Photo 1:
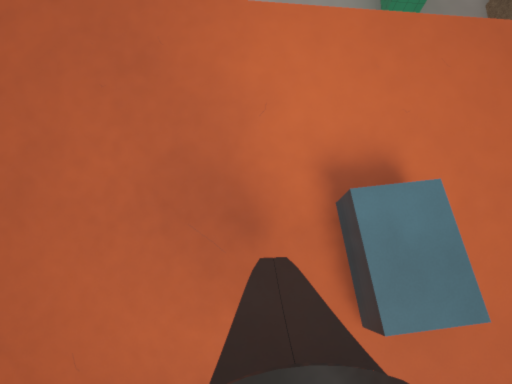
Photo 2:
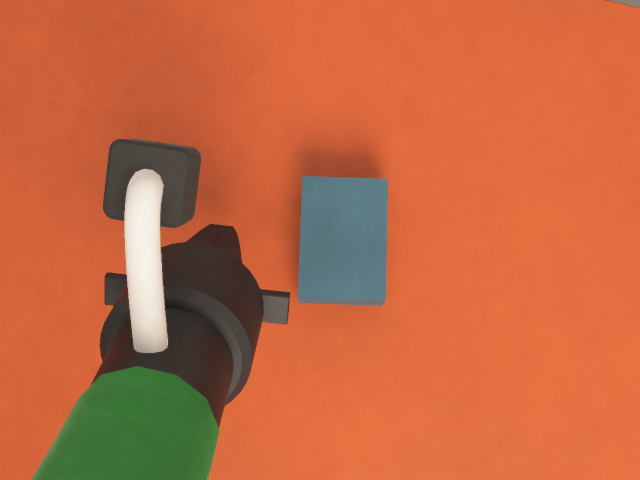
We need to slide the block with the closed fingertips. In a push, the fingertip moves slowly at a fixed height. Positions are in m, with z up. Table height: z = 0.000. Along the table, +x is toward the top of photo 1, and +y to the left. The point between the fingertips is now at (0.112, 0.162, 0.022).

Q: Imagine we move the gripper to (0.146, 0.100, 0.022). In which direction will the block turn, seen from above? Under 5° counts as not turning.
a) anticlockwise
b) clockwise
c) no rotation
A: b
